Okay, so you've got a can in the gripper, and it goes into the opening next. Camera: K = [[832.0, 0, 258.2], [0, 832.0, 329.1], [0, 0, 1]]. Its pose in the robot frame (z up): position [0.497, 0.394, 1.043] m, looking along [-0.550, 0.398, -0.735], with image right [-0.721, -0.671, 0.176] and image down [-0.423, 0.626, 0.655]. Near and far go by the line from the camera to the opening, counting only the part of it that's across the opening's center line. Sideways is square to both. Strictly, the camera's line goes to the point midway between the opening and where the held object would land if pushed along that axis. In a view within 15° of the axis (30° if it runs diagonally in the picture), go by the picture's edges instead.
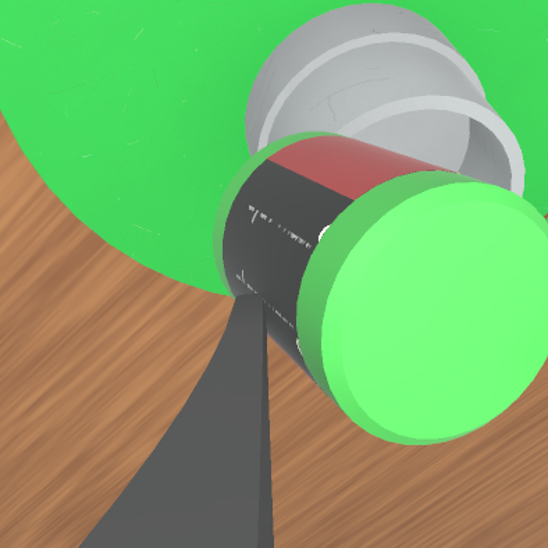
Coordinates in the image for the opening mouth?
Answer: (407, 209)

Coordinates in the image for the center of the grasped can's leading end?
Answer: (305, 231)

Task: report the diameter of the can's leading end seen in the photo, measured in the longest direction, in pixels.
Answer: 179 px

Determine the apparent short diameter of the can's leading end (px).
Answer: 158 px

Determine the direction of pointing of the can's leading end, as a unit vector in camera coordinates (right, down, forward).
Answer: [-0.33, -0.34, 0.88]

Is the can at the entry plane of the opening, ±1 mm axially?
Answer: No

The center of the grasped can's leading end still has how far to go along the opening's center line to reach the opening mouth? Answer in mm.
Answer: 12.8 mm

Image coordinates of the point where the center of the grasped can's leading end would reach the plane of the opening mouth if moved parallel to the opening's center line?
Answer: (291, 195)

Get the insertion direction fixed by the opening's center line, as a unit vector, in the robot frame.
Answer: [0.00, 0.00, -1.00]

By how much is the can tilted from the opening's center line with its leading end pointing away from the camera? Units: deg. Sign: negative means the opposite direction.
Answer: 14

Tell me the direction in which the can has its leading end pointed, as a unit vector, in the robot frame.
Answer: [-0.10, 0.36, -0.93]

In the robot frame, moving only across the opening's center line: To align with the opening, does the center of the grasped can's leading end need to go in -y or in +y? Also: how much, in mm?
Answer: -y, 12.6 mm

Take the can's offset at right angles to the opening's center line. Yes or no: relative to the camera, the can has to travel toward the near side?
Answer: No

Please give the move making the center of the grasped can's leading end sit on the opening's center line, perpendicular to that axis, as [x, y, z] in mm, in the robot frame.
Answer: [-22.7, -12.6, 0.0]

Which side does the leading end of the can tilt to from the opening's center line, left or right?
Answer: Left

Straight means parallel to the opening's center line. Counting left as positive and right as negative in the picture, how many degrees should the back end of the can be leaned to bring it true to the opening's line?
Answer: 17°

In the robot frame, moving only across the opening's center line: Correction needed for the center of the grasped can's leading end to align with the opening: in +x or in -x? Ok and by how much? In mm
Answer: -x, 22.7 mm
